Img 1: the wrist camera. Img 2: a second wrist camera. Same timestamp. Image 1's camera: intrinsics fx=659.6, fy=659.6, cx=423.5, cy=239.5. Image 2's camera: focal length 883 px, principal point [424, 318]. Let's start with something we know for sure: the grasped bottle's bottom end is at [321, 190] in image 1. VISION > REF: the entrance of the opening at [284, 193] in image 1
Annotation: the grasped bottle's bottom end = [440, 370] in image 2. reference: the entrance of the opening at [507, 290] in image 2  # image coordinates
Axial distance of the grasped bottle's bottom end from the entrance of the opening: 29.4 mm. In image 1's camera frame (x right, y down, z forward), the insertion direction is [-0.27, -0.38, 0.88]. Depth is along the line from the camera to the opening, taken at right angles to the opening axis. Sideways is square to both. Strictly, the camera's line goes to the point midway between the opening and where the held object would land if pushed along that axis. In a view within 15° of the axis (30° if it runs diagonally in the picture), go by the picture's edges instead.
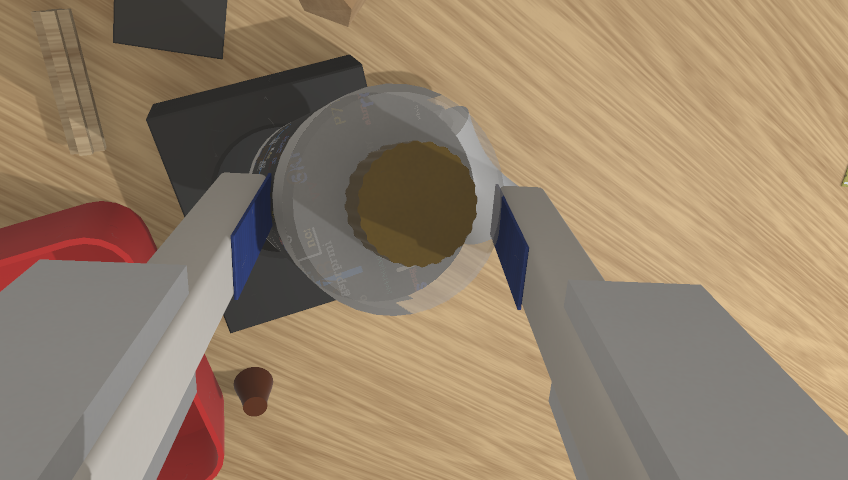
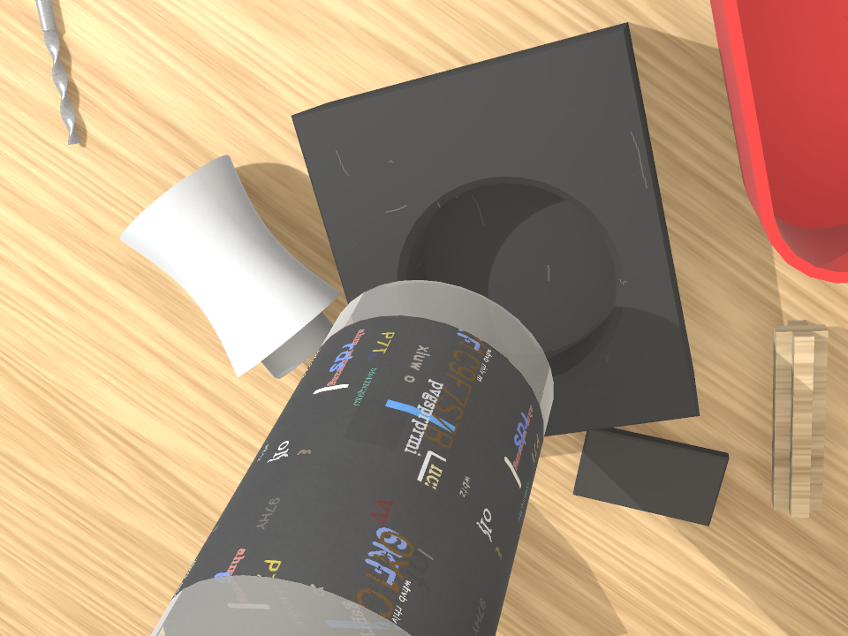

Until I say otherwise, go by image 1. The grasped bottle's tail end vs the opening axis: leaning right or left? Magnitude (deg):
right, 7.9°
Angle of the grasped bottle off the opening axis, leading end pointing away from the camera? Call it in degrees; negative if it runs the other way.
15.2
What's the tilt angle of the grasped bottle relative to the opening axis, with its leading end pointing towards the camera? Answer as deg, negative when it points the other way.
-15.2
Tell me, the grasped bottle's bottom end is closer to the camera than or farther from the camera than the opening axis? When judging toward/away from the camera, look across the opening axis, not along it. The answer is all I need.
closer
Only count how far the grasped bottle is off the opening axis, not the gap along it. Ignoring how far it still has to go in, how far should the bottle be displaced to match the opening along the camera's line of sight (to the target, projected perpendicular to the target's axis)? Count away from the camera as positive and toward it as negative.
+7.2 mm
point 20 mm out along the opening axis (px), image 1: [289, 210]
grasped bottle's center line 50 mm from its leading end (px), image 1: [352, 194]
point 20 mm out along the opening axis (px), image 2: [495, 316]
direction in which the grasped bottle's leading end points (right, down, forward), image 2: [0.27, -0.59, 0.76]
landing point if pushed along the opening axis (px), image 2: [464, 326]
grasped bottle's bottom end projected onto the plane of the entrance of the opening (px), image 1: [312, 167]
